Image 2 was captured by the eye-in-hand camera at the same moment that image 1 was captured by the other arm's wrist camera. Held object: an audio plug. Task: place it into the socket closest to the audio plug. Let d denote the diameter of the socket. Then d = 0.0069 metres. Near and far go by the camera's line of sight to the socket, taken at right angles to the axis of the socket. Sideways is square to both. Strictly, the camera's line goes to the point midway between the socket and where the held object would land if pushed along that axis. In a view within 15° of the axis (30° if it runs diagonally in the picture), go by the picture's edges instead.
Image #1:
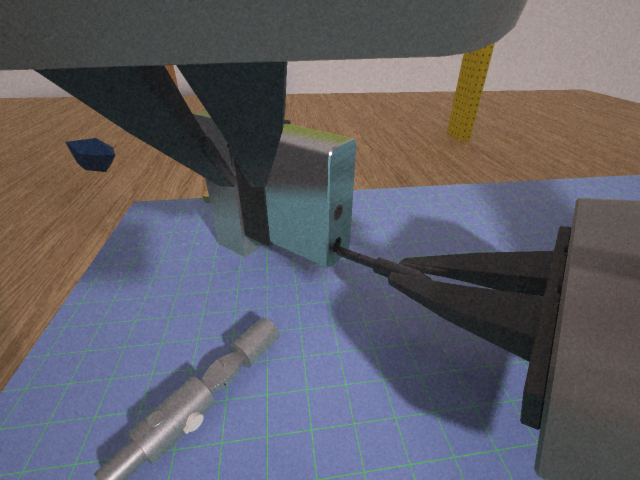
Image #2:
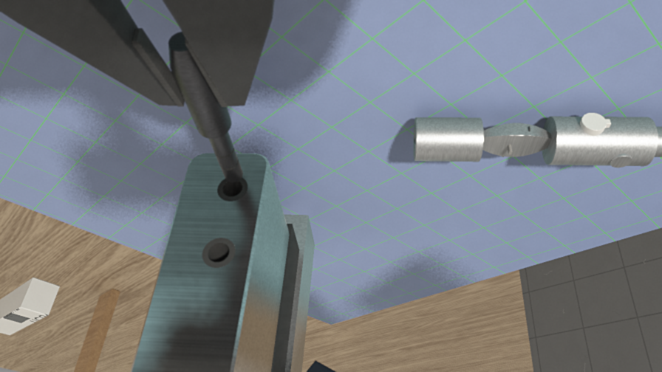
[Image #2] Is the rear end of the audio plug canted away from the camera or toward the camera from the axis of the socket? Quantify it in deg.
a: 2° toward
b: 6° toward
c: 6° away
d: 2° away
b

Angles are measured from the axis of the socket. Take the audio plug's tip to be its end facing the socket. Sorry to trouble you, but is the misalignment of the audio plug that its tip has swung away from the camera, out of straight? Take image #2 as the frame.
Yes

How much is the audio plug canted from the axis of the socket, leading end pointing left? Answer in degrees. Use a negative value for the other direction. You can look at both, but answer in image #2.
0

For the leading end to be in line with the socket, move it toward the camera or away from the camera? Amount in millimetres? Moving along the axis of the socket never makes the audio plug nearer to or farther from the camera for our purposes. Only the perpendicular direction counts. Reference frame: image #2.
toward, 4.1 mm

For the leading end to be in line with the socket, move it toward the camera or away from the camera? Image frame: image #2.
toward
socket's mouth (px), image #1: [337, 244]
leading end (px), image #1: [338, 250]
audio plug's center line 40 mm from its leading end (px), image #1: [391, 270]
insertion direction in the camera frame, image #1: [-0.82, -0.33, 0.46]
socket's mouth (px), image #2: [232, 188]
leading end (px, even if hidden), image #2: [234, 175]
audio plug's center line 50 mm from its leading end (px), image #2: [196, 79]
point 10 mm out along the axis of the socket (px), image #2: [225, 171]
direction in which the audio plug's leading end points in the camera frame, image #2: [0.03, 0.49, 0.87]
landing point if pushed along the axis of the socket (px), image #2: [234, 177]
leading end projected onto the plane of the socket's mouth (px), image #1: [336, 250]

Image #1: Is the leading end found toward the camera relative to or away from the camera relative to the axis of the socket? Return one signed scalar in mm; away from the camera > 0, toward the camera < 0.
2.9

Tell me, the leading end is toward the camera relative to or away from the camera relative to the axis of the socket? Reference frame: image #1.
away

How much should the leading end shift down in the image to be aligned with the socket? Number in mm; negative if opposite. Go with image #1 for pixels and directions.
-3.5

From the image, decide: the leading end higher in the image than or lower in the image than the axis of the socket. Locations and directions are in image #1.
lower
